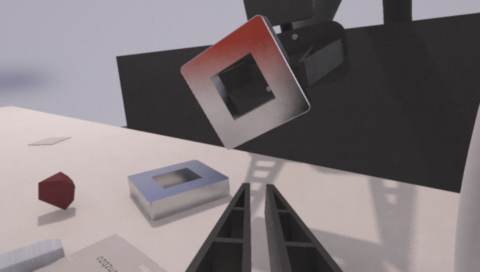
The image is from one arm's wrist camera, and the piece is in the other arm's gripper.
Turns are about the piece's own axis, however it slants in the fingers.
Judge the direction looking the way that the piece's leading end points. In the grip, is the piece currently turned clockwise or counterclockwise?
clockwise

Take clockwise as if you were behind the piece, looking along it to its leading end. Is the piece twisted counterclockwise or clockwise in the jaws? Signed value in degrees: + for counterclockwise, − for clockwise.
-17

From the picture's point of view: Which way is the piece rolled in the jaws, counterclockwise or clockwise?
counterclockwise

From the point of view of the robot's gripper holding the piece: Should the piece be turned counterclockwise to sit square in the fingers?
yes
